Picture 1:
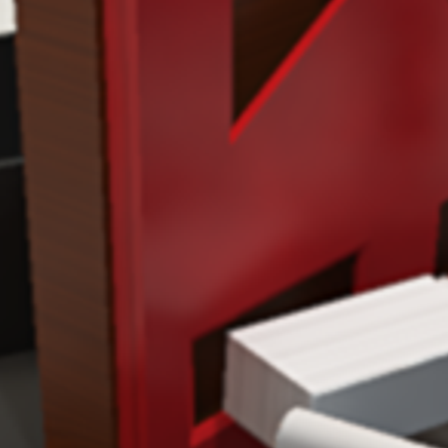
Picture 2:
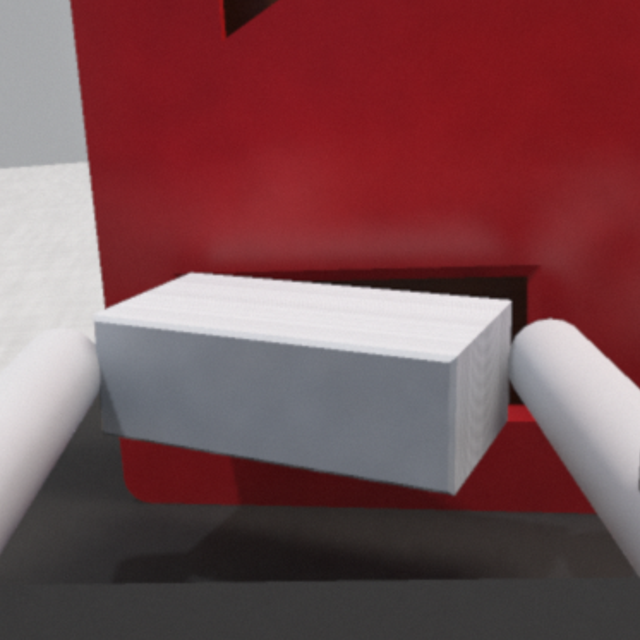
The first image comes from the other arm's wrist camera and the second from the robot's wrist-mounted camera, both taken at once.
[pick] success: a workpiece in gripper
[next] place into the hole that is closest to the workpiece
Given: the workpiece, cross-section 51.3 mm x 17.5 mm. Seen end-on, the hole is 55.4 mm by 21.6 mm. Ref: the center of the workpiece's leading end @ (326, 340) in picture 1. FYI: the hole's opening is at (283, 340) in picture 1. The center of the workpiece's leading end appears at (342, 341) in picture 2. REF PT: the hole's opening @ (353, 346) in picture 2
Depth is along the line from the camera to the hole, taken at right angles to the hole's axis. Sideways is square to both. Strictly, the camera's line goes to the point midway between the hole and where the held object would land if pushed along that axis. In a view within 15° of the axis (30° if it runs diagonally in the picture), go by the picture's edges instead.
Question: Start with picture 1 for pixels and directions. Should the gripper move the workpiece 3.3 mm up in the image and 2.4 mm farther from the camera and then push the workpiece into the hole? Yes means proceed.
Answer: No. That move goes the wrong way. Swing the workpiece's rear end 9 degrees up in the image and 12 degrees farther from the camera, pivoting on its leading end. Roll it 3 degrees counterclockwise, as seen from its rear end. Shift the workpiece 3.3 mm down in the image and 2.4 mm farther from the camera. Then push it straight in.
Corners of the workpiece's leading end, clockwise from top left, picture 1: (229, 334), (423, 278), (414, 346), (225, 405)
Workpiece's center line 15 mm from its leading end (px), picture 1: (372, 371)
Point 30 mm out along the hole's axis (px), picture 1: (400, 388)
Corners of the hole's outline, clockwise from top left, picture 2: (185, 285), (527, 277), (528, 409), (196, 408)
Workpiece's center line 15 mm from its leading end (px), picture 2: (300, 371)
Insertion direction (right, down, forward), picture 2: [0.20, -0.25, 0.95]
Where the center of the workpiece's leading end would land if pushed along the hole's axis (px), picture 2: (352, 322)
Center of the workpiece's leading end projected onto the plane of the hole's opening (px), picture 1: (284, 323)
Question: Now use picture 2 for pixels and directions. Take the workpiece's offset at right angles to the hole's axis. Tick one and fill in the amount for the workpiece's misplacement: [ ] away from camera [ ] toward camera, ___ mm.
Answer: Toward camera, 3.6 mm
